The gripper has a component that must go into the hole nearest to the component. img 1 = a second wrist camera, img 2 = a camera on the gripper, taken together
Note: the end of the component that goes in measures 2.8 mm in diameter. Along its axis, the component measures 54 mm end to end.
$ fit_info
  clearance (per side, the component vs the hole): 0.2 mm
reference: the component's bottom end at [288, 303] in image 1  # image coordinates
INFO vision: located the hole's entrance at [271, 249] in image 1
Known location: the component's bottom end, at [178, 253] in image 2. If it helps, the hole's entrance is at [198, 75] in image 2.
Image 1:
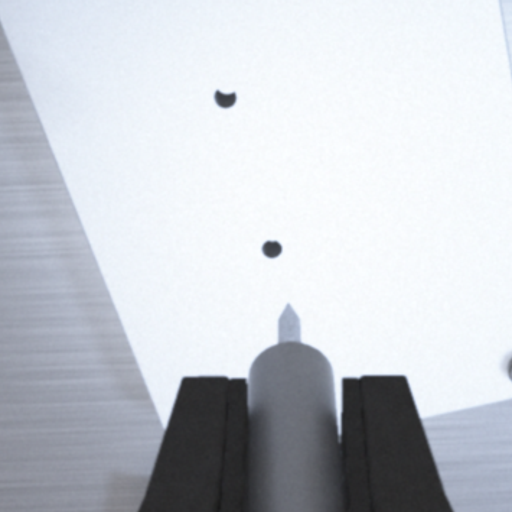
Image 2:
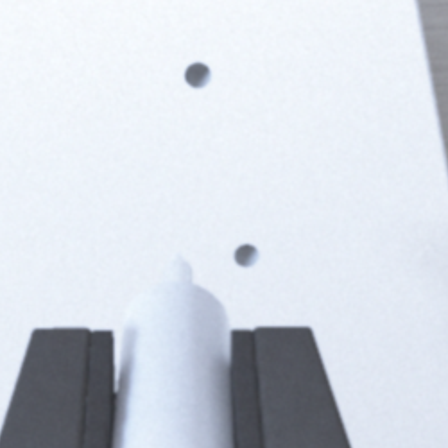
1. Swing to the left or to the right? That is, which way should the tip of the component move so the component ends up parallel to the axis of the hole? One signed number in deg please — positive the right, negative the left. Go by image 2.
-1
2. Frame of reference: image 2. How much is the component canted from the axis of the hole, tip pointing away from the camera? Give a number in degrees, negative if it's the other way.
1
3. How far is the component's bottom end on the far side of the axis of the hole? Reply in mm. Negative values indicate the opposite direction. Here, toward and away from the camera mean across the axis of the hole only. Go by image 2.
7.6
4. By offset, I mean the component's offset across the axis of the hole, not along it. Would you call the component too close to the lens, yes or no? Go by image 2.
No
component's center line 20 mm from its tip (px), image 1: [291, 397]
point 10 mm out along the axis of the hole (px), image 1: [271, 282]
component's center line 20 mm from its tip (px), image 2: [175, 349]
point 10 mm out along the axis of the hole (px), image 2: [199, 108]
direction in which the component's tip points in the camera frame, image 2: [0.00, -0.52, 0.85]
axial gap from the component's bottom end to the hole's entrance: 29.6 mm
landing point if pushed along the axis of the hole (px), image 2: [176, 139]
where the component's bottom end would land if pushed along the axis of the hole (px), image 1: [288, 199]
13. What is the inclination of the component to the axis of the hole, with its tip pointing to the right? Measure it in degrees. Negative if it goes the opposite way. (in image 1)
-1
